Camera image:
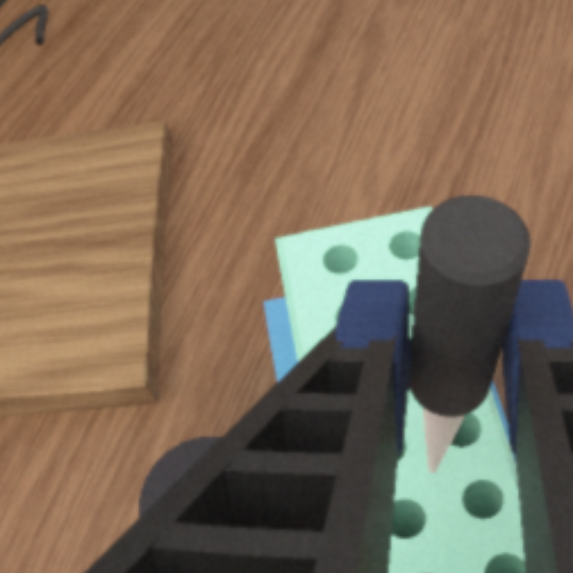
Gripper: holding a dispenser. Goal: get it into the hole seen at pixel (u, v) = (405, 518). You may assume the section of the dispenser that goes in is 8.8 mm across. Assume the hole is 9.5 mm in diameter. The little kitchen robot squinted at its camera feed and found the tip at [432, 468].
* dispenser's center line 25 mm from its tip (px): [442, 418]
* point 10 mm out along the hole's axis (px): [403, 506]
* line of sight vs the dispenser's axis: 19.9 deg
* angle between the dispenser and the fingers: 57.2 deg
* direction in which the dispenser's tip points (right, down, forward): [-0.10, 0.59, 0.80]
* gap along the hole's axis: 26.7 mm
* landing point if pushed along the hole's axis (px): [433, 507]
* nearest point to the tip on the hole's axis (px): [399, 481]
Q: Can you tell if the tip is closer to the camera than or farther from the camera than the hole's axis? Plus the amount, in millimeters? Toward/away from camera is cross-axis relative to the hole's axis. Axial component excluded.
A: 2.1 mm farther
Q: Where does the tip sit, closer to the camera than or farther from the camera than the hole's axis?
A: farther
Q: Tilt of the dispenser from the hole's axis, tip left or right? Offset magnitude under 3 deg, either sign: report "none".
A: left
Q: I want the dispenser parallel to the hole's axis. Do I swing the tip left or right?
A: right
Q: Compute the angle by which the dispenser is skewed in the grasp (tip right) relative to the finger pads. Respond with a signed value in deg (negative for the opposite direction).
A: -5.1
